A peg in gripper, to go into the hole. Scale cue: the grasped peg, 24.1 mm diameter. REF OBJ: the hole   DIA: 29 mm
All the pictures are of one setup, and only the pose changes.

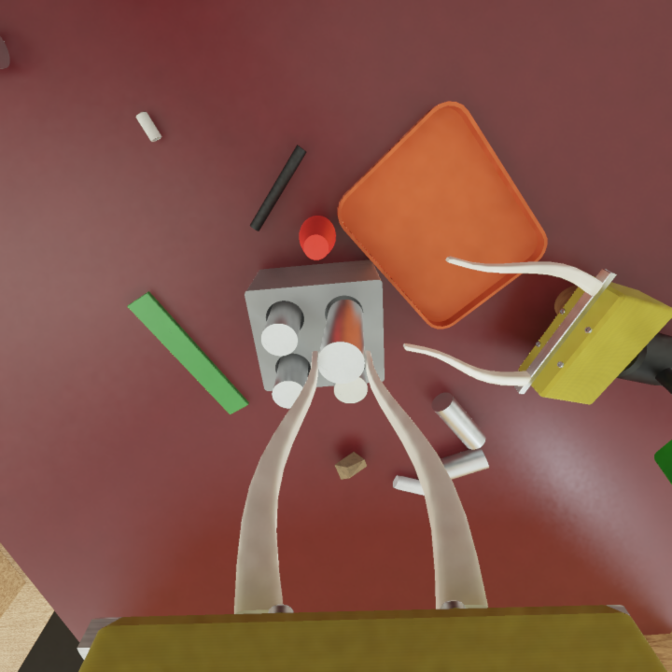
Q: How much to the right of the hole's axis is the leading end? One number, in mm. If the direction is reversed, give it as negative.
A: +0.8
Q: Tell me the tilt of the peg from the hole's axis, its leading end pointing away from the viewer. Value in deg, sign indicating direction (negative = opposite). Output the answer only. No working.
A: +3

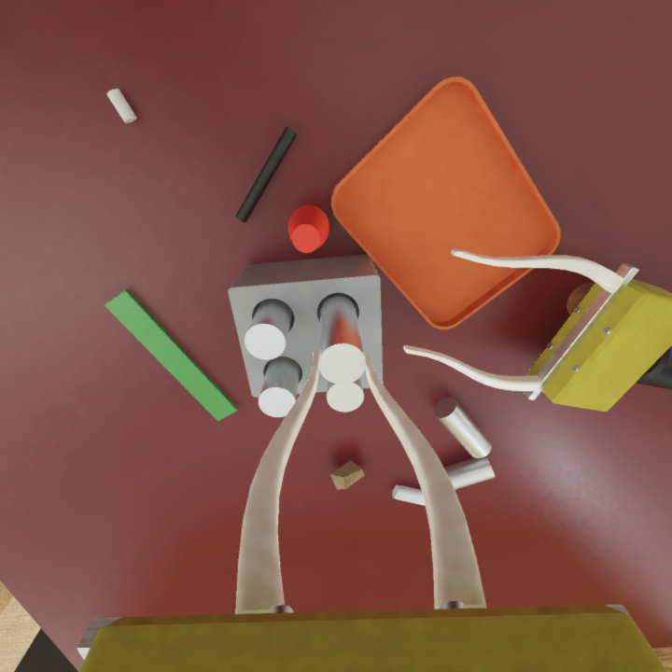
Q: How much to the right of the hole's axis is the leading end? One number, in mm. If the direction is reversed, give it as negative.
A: 0.0
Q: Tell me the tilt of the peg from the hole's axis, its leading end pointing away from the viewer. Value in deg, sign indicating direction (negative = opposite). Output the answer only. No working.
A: 0

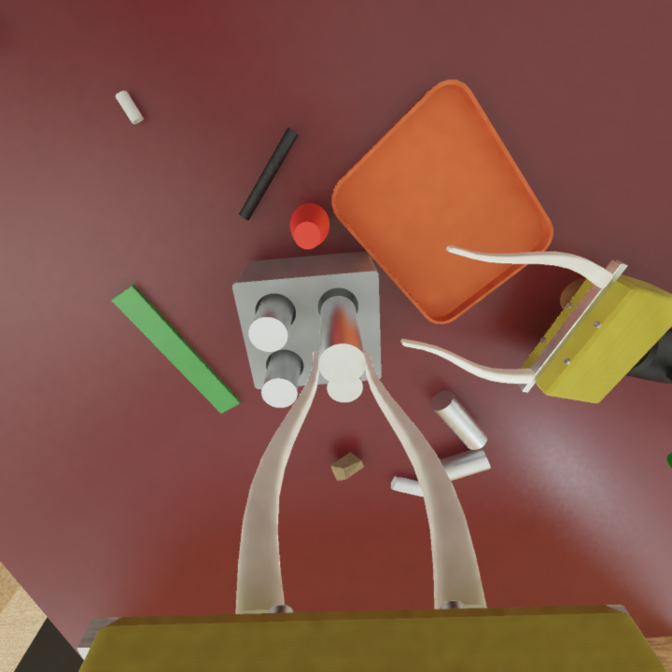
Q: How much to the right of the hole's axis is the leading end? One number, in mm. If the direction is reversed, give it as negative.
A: -0.3
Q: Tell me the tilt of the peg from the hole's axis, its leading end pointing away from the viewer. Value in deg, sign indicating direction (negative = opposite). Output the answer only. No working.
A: 0
